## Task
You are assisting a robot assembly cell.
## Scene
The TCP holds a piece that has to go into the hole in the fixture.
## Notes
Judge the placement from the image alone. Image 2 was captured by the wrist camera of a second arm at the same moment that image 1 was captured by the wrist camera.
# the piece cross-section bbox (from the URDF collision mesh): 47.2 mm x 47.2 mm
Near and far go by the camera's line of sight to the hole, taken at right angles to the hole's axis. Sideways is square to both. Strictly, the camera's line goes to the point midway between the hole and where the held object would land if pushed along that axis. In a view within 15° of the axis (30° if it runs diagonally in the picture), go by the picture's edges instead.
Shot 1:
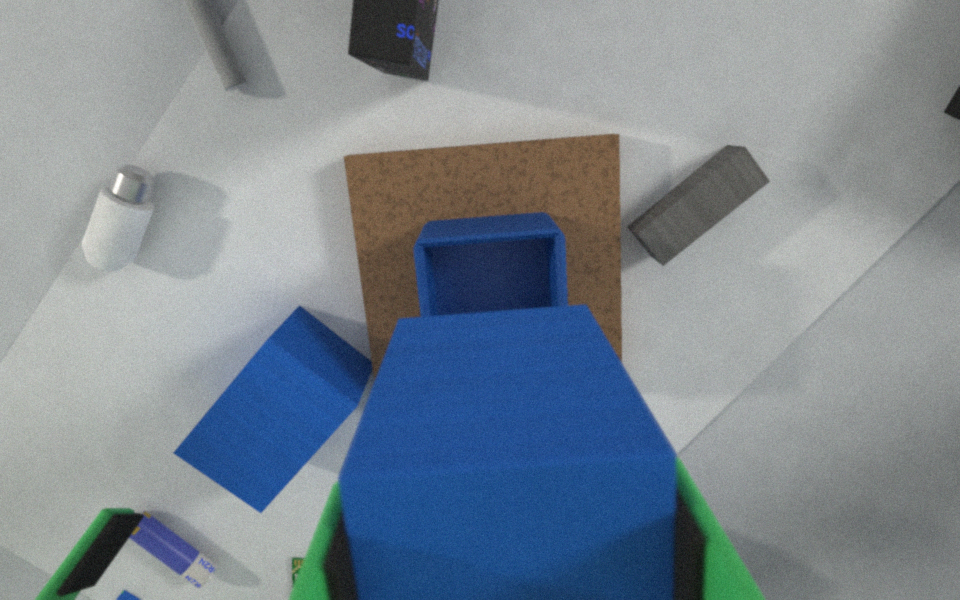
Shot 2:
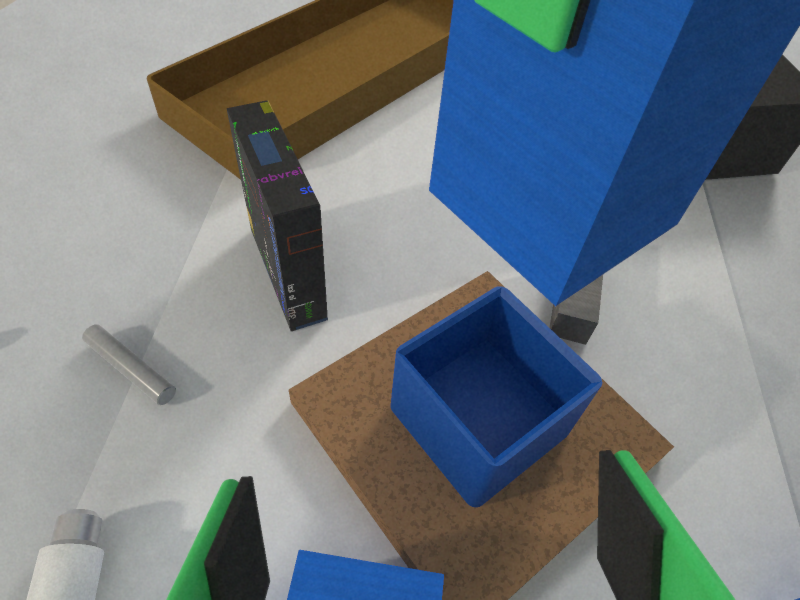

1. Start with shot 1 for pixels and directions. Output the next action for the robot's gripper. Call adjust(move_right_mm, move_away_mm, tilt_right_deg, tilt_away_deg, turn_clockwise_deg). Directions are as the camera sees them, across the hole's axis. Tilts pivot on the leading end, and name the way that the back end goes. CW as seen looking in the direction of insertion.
adjust(1.2, 1.0, 0, 0, 0)
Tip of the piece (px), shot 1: x=498, y=396
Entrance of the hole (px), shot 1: x=493, y=306
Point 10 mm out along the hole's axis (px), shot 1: x=494, y=314
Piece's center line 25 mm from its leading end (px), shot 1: x=502, y=445
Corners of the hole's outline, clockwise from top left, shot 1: x=422, y=248, x=555, y=238, x=561, y=361, x=435, y=371
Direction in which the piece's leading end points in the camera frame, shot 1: [-0.01, -0.28, 0.96]
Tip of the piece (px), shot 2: x=552, y=208
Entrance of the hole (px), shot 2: x=498, y=366
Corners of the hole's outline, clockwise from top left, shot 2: x=404, y=353, x=501, y=292, x=593, y=380, x=495, y=456
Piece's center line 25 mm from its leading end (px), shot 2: x=580, y=131
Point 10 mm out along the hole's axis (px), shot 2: x=503, y=352
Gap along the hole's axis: 83 mm
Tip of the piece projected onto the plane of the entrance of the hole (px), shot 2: x=494, y=366
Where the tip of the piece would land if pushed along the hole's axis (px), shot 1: x=490, y=304
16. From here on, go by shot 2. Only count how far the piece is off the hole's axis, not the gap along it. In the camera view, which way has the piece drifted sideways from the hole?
To the left
